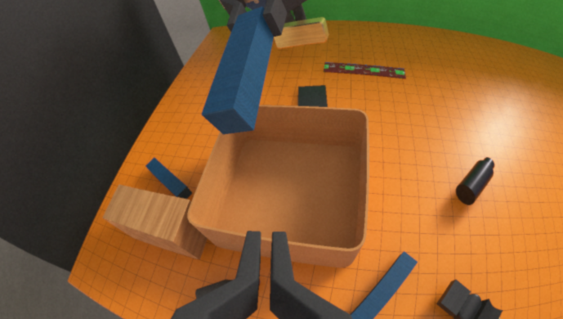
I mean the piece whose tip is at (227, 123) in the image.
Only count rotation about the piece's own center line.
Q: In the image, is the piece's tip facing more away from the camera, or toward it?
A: toward
